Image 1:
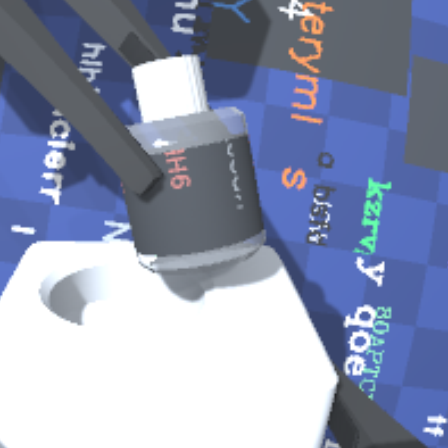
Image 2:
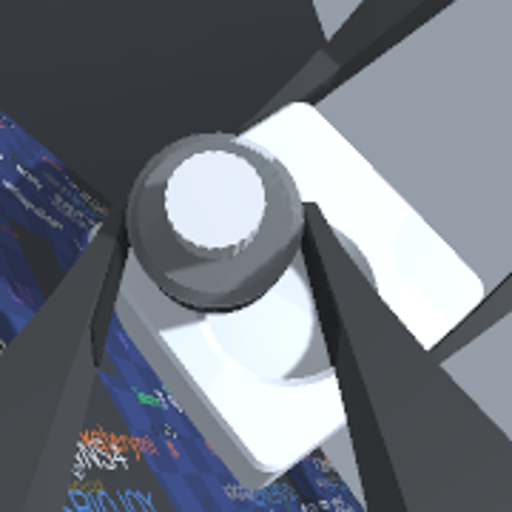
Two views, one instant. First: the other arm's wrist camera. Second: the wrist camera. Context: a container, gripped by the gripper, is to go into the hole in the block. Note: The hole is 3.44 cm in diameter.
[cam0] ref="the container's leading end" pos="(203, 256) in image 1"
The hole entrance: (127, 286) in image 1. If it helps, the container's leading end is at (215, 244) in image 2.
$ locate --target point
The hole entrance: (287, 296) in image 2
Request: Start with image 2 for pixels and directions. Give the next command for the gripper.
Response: Tilt the container's tail end 2° left and 15° away from the camera, pivoting on its leading end. Move the container 16.1 mm right and 7.6 mm toward the camera. Then push it straight in.
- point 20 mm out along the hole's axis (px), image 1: (126, 197)
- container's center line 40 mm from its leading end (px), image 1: (168, 79)
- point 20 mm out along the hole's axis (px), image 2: (298, 258)
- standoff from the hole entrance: 4.6 mm
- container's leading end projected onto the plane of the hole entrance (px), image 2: (215, 253)
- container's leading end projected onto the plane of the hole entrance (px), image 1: (201, 275)
